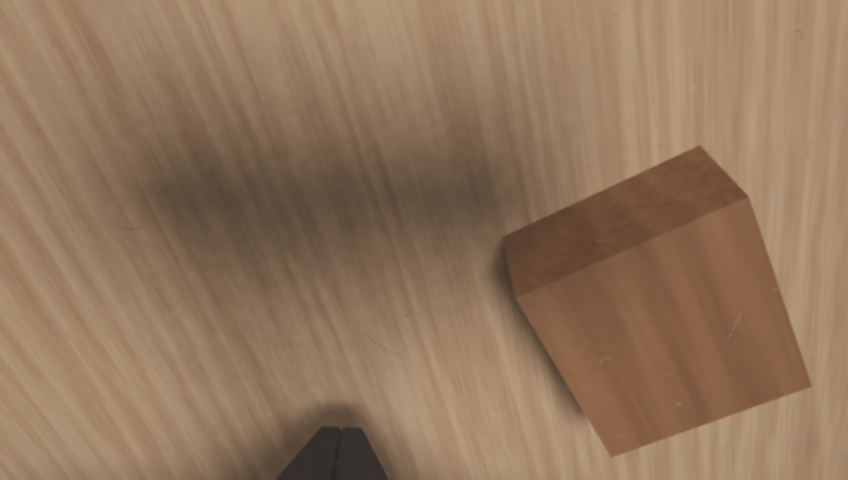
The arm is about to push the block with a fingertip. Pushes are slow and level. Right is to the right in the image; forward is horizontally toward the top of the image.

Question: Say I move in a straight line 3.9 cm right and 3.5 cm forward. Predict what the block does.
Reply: It slides, and turns clockwise by about 30° (seen from above).

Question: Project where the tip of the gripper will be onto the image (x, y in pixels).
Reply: [585, 287]

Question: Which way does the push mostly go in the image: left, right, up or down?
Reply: right
